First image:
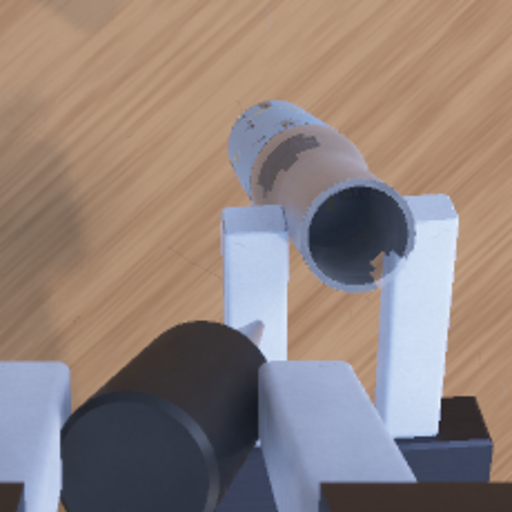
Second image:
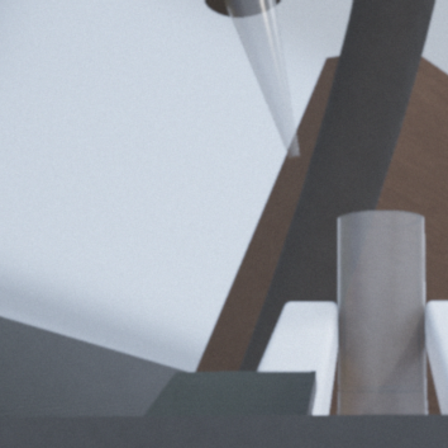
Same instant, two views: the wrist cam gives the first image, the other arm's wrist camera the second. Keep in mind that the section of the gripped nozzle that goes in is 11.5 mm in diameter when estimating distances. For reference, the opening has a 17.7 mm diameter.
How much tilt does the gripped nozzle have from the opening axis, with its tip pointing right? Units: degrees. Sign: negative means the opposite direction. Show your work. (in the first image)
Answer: Tip at (258, 326)
50 mm back along its center line: (188, 409)
If it were straight, that would be at (289, 414)
The difference has a component of 99.8 px left
At about 7.44 px/mm, that's 99.8 / 7.44 = 13.4 mm
Its rear end leans asin(13.4 / 50) = 16° that way, so its tip points right
Final answer: +16

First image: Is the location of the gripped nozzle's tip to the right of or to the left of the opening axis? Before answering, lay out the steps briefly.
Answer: Tip at (258, 326), opening at (358, 236)
Gap along the axis ≈ 11.4 mm
Pushed straight in, it lands at (252, 311)
Its miss has a component of 102.5 px left
Scale that way ≈ 5.62 px/mm
Offset = 102.5 / 5.62 = 18.2 mm
Final answer: left

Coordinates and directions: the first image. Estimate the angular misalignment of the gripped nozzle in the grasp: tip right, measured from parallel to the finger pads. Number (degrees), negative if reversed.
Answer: +16

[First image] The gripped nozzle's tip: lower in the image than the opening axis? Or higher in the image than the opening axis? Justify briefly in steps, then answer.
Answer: Tip at (258, 326), opening at (358, 236)
Gap along the axis ≈ 11.4 mm
Pushed straight in, it lands at (252, 311)
Its miss has a component of 75.3 px toward the bottom of the picture
Scale that way ≈ 5.52 px/mm
Offset = 75.3 / 5.52 = 13.6 mm
Final answer: lower
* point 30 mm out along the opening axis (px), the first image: (388, 269)
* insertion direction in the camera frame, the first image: [0.01, -0.27, 0.96]
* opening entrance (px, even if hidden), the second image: (380, 219)
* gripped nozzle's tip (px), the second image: (294, 157)
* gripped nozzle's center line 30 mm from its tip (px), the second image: (259, 32)
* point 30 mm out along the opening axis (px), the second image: (379, 96)
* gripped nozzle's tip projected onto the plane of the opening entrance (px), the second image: (294, 208)

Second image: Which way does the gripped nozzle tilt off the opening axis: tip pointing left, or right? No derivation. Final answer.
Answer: right

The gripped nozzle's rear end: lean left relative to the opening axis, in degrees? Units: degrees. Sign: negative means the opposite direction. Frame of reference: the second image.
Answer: +15
